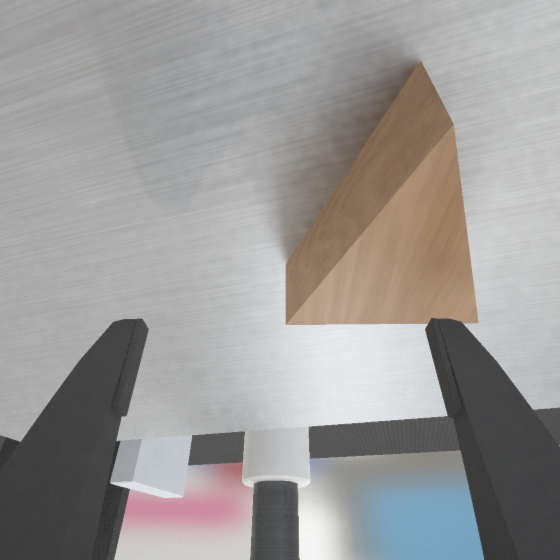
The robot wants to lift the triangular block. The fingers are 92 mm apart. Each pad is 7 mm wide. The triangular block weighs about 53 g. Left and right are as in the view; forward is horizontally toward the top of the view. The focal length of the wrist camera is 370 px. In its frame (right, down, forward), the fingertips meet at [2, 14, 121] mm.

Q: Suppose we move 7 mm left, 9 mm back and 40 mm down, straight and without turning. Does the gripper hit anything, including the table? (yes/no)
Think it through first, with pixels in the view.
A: Path of the gripper's tip: [286, 323] to [267, 250]
Height above the table: 40 mm to 0 mm
After 10 mm, a finger hits the triangular block at [420, 296].
Answer: yes
